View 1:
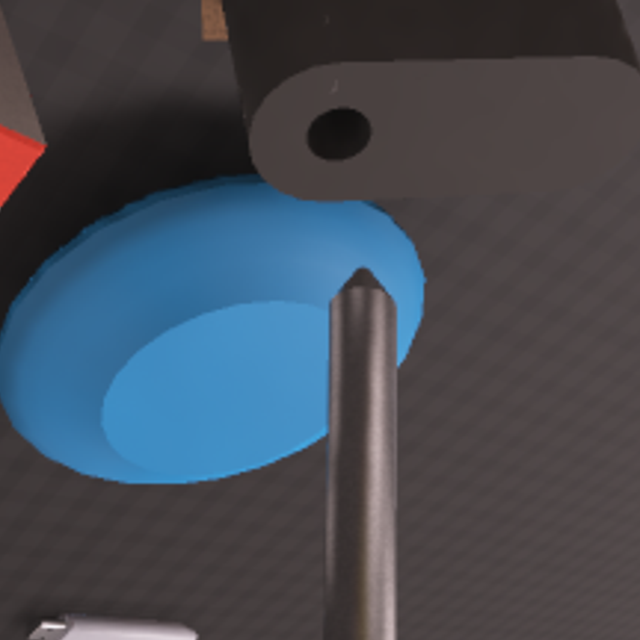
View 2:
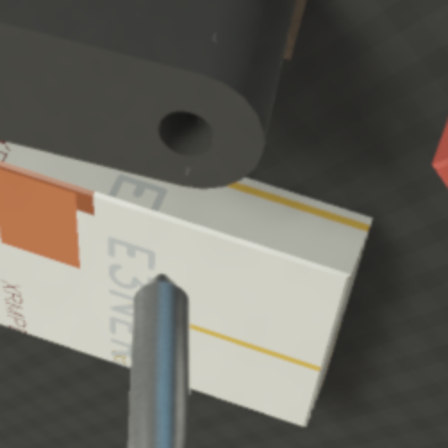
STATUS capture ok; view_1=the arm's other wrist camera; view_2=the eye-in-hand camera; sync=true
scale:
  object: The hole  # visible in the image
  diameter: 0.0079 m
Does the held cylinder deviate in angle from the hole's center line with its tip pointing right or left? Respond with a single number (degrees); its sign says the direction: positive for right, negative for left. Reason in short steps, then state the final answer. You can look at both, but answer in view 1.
Tip at [363, 271]
30 mm back along its center line: [360, 522]
If it were straight, that would be at [416, 501]
The difference has a component of 59.3 px left
At about 9.71 px/mm, that's 59.3 / 9.71 = 6.1 mm
Its rear end leans asin(6.1 / 30) = 12° that way, so its tip points right
Answer: 12
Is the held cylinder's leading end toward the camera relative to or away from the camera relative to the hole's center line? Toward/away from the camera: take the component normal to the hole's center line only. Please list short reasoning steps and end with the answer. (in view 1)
View 1: tip at [363, 271], hole at [339, 135]
View 2: tip at [161, 277], hole at [186, 134]
Let g be the gap along the axis, d the offset away from view 1's camera, and s the offset to the right in view 1
s ≈ -0.9 mm
In view 1 it looks 14.0 mm out along the axis: 0.7 g + 0.72 d = 14.0
In view 2 it looks 17.8 mm out along the axis: 0.72 g - 0.66 d + 0.22 s = 17.8
Solving: g = 22.6 mm, d = -2.6 mm
Answer: toward
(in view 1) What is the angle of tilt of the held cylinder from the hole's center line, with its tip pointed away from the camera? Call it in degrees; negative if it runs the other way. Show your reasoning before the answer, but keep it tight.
If it were straight, the held cylinder would be seen about 50° from end-on
It's seen about 56° from end-on
Its rear end leans 56 - 50 = 6° away from the camera, so its tip points toward the camera
Answer: -6
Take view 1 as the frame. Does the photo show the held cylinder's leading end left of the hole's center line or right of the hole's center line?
left
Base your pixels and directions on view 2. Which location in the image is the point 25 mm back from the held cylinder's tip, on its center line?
[159, 428]
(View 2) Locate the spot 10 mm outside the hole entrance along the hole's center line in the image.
[171, 189]
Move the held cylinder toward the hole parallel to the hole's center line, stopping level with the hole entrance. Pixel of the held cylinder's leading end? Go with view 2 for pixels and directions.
[194, 148]
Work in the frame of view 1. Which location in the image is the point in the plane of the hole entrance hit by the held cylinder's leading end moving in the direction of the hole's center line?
[328, 121]
